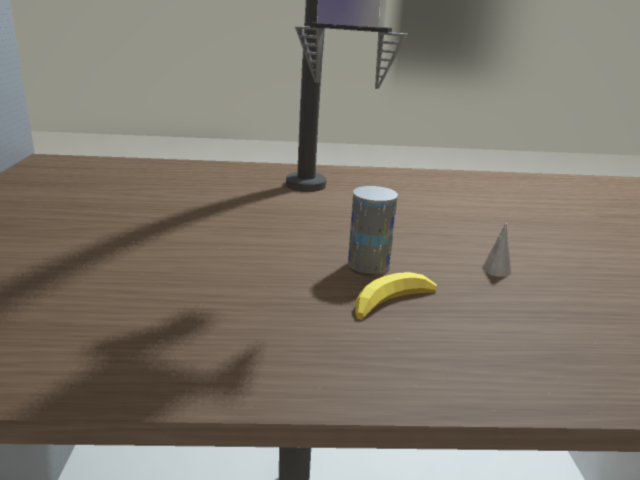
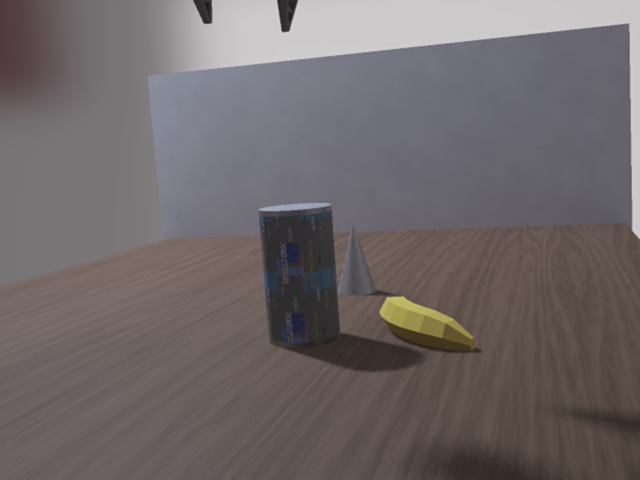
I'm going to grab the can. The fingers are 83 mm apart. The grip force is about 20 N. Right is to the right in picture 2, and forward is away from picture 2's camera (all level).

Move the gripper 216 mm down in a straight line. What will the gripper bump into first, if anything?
The can
